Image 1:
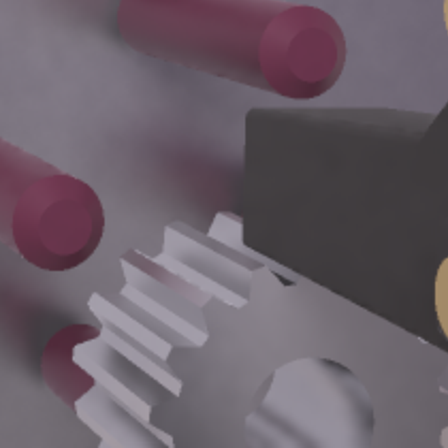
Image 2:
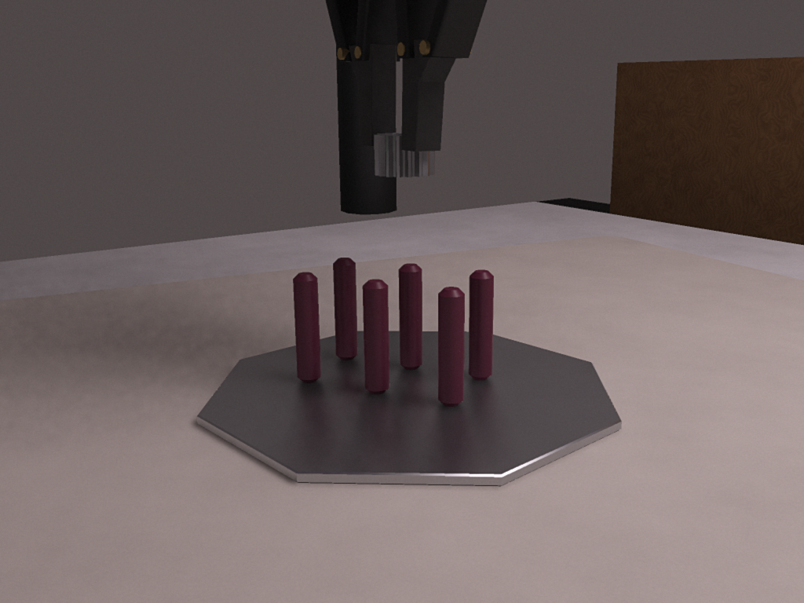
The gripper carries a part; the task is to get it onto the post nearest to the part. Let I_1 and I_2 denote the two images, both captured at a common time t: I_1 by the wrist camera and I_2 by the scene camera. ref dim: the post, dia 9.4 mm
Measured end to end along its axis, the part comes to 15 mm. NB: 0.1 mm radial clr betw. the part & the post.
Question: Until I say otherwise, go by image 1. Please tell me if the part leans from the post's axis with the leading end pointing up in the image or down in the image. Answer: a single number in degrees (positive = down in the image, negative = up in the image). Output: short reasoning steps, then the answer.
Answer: Leading end at (217, 364)
10 mm back along its center line: (275, 404)
If it were straight, that would be at (275, 404)
The difference has a component of 0.0 px down in the image
At about 13.96 px/mm, that's 0.0 / 13.96 = 0.0 mm
Its tail end leans asin(0.0 / 10) = 0° that way
Final answer: 0
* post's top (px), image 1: (65, 227)
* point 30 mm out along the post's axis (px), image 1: (190, 304)
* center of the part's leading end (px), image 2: (404, 174)
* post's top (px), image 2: (410, 264)
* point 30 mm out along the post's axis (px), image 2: (409, 188)
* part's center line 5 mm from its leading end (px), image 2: (404, 161)
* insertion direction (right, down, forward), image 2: [0.01, 0.97, 0.25]
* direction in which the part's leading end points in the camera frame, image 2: [0.01, 0.97, 0.25]
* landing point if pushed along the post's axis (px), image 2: (405, 263)
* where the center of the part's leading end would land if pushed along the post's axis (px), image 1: (65, 261)
